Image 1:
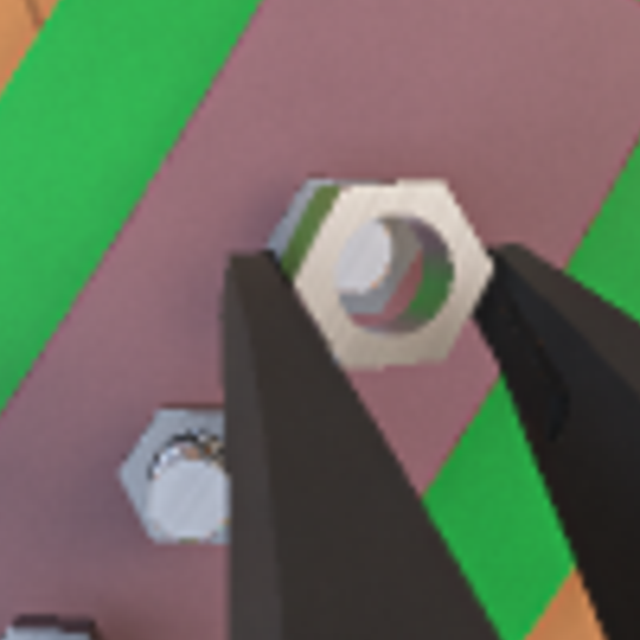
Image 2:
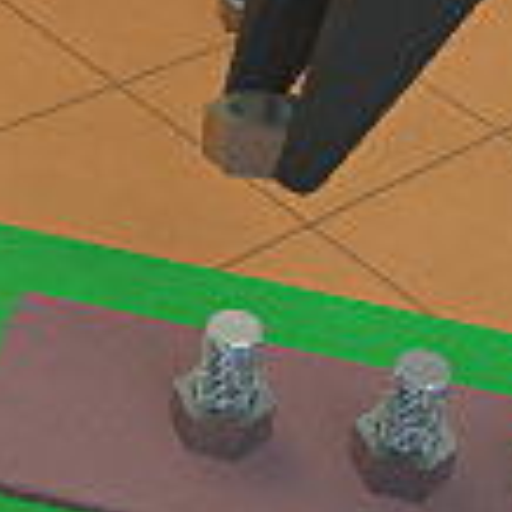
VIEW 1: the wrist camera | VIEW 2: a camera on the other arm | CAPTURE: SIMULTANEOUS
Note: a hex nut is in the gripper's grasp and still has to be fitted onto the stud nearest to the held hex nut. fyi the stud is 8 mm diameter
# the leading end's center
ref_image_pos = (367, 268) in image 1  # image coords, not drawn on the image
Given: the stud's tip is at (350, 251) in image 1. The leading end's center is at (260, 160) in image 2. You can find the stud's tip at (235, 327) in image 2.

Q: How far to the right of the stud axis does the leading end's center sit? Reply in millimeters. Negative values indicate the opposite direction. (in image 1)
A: 0.1
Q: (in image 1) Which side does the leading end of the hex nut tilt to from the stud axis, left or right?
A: left
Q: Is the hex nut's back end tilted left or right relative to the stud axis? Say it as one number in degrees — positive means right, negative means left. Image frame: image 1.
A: 14
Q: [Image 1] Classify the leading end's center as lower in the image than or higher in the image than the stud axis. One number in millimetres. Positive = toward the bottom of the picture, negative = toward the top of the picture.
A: -0.1
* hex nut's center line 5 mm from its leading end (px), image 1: (387, 273)
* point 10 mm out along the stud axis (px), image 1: (355, 257)
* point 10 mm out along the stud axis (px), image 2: (244, 270)
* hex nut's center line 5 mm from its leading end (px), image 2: (262, 123)
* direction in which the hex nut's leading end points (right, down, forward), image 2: [-0.05, 0.91, 0.42]
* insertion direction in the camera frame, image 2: [-0.12, 0.78, 0.62]
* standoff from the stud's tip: 27.8 mm
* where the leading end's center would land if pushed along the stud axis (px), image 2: (234, 326)
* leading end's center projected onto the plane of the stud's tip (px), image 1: (351, 250)
